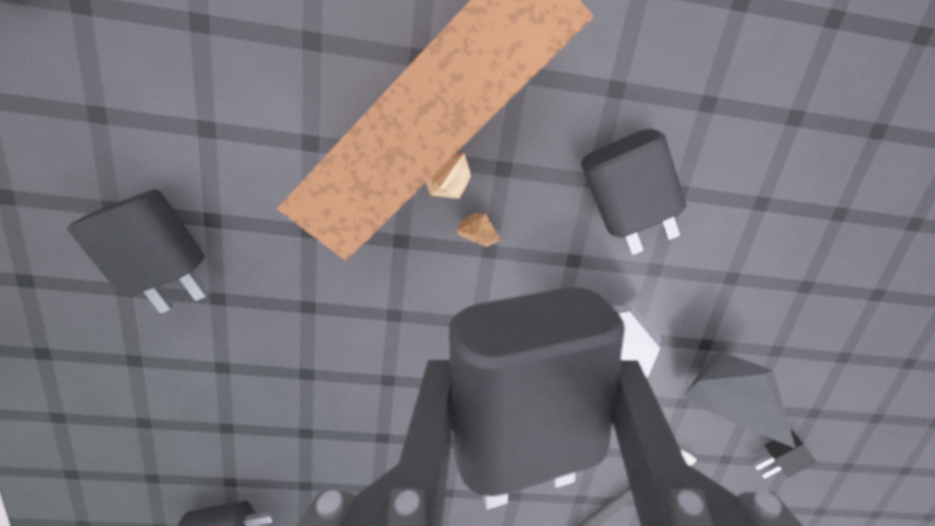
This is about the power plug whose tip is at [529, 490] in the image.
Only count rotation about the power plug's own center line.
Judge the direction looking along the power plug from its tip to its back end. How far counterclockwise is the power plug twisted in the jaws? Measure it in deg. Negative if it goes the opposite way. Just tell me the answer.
-18.1
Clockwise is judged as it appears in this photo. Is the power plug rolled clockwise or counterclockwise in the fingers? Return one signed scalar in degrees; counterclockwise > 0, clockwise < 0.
+18.1
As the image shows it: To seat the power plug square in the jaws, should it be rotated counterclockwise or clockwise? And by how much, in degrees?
Clockwise, 18.1 deg
